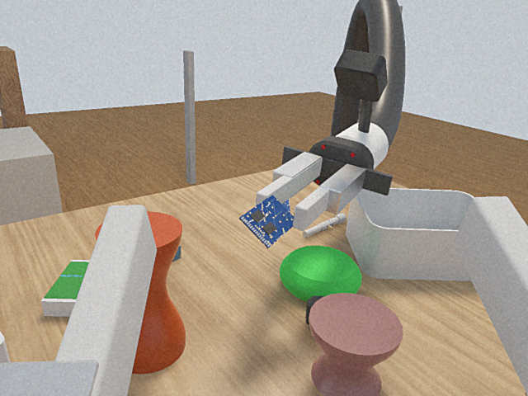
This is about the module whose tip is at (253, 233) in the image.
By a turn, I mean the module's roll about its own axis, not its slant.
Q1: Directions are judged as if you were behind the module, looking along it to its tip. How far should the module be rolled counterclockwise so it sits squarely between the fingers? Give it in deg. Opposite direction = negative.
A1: -30.7
